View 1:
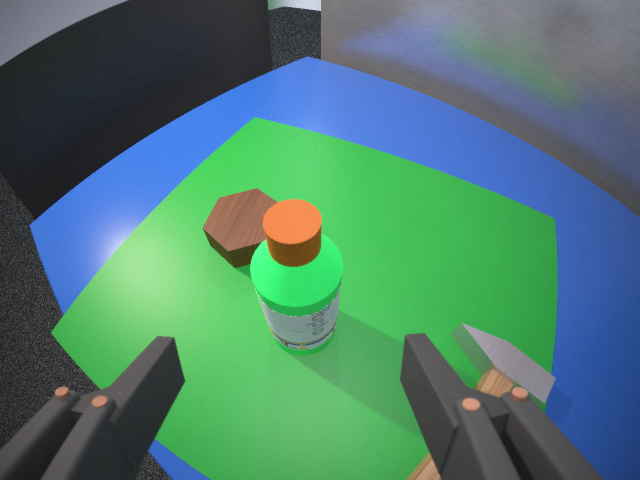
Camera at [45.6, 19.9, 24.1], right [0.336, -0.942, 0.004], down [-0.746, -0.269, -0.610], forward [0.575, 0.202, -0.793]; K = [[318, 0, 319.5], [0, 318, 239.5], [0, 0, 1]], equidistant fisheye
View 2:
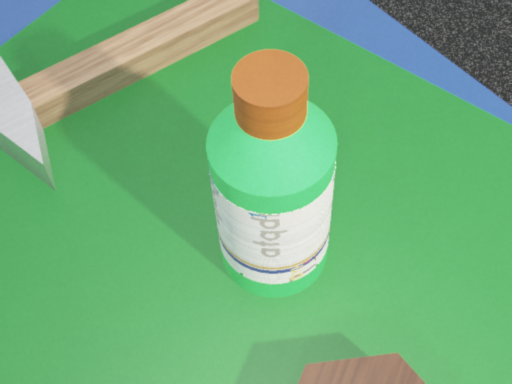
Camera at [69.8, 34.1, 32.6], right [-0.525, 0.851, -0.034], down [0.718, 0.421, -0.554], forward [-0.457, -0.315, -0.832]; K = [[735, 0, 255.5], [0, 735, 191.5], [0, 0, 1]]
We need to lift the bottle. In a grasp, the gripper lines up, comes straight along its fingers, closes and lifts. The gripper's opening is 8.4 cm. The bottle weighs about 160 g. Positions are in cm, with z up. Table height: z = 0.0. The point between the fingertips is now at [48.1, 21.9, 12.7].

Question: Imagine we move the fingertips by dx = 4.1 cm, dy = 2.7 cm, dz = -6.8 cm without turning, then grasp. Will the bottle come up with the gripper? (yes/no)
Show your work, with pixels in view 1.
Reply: Open fingertips: [217, 318] and [350, 316]
Their height above the table: 5.9 cm
Way in: clear.
The fingers overlap it by 1.7 cm from their tips.
They meet a corner or a slope.
That's too steep for friction to hold.
Answer: no

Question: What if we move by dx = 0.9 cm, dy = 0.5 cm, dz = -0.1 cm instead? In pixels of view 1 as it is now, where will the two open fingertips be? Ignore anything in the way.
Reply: [181, 337] and [394, 334]

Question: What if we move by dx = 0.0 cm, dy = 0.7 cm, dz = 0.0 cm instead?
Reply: [165, 352] and [384, 353]
